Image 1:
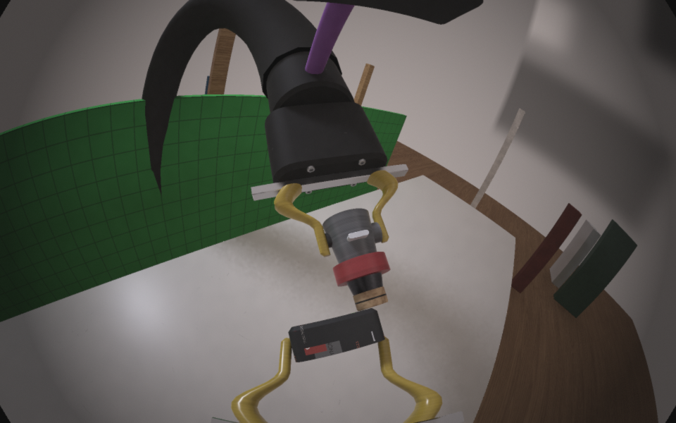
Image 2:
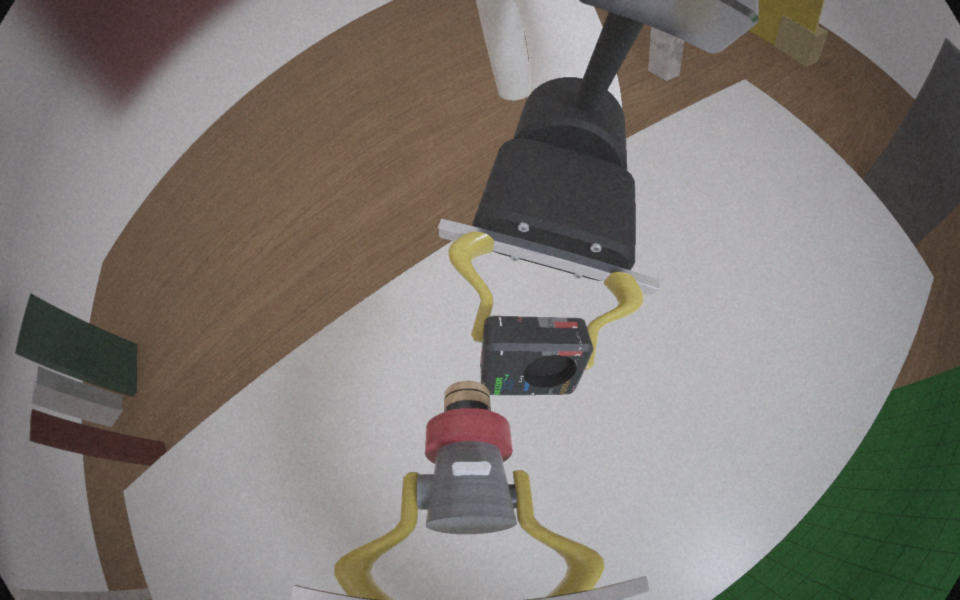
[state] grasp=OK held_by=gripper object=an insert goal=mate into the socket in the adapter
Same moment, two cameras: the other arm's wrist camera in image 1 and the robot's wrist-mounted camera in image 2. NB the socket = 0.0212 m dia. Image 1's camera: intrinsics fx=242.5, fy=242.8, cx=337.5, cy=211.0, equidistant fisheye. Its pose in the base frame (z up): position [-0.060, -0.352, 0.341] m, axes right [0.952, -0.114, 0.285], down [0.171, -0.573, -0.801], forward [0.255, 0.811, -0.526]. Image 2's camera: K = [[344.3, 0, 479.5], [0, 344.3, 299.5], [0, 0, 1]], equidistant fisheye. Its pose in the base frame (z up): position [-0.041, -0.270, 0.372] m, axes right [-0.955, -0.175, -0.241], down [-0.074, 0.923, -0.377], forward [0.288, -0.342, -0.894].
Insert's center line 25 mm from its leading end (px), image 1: (360, 265)
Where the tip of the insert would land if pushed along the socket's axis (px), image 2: (467, 392)
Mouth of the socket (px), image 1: (319, 321)
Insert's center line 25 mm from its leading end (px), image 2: (468, 448)
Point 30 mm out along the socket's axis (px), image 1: (306, 263)
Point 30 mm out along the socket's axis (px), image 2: (562, 441)

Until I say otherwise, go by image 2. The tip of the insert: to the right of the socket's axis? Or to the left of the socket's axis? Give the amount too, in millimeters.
33.8 mm left
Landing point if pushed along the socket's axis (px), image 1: (373, 307)
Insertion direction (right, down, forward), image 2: [-0.02, -0.66, 0.75]
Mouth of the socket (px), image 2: (550, 372)
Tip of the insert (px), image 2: (467, 393)
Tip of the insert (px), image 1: (372, 306)

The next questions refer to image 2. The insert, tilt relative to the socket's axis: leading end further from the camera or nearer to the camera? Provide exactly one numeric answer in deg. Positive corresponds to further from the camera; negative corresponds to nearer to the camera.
0.5
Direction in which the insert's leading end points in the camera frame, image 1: [0.27, 0.88, -0.39]

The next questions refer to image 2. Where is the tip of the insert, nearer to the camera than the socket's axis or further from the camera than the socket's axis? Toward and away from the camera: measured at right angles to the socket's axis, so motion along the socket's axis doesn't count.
Further

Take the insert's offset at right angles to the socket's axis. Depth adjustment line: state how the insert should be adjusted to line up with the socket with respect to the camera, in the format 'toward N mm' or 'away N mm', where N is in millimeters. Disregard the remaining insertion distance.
toward 8.9 mm
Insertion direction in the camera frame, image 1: [0.25, 0.88, -0.40]
